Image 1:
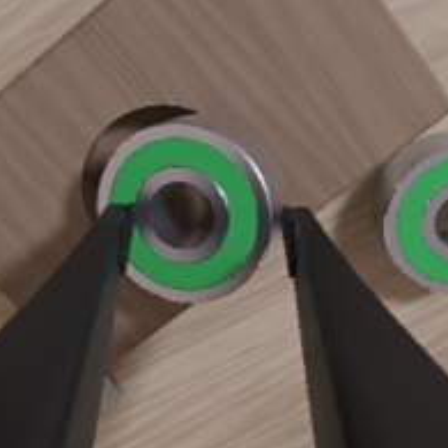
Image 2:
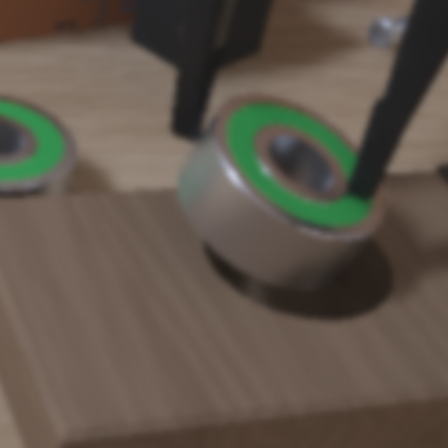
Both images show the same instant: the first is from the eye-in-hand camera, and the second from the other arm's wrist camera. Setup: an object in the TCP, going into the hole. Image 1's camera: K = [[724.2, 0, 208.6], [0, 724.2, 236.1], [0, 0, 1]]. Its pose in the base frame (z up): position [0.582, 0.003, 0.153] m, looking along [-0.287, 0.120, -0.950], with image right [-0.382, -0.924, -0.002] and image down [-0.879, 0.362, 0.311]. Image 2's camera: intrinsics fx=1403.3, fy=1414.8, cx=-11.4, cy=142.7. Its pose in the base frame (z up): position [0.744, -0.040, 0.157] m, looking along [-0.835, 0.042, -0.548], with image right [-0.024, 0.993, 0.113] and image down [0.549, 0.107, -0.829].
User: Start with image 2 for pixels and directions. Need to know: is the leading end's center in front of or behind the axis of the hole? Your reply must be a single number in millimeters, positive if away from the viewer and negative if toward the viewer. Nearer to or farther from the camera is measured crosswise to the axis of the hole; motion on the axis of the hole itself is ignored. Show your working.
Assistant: Image 2: leading end at (262, 214), hole at (297, 257)
Image 1: leading end at (204, 199), hole at (164, 188)
Let g be the gap along the axis, d the offset away from image 2's camera, and s the offset to the right in image 2
s ≈ -7.7 mm
In image 2 it looks 5.2 mm out along the axis: 0.82 g + 0.57 d + 0.01 s = 5.2
In image 1 it looks 0.2 mm out along the axis: 0.25 g + 0.91 d + 0.32 s = 0.2
Solving: g = 5.4 mm, d = 1.4 mm
Answer: +1.4

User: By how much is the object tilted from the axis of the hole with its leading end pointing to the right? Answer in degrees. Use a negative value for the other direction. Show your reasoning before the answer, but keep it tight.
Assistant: Leading end at (262, 214)
10 mm back along its center line: (291, 174)
If it were straight, that would be at (275, 165)
The difference has a component of 18.3 px to the right
At about 6.12 px/mm, that's 18.3 / 6.12 = 3.0 mm
Its back end leans asin(3.0 / 10) = 17° that way, so its leading end points to the left
Answer: -17

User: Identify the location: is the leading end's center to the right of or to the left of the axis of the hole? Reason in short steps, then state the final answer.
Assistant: Leading end at (262, 214), hole at (297, 257)
Gap along the axis ≈ 5.5 mm
Pushed straight in, it lands at (255, 239)
Its miss has a component of 45.8 px to the left
Scale that way ≈ 5.95 px/mm
Offset = 45.8 / 5.95 = 7.7 mm
Answer: left

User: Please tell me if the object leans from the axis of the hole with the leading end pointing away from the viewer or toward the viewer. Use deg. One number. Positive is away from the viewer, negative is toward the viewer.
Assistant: +3
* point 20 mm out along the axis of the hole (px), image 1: (157, 217)
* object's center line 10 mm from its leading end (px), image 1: (186, 211)
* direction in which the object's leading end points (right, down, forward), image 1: [0.30, -0.27, 0.91]
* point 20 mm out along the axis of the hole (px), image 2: (326, 160)
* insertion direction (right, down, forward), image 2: [-0.11, 0.83, 0.55]
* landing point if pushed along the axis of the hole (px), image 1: (204, 192)
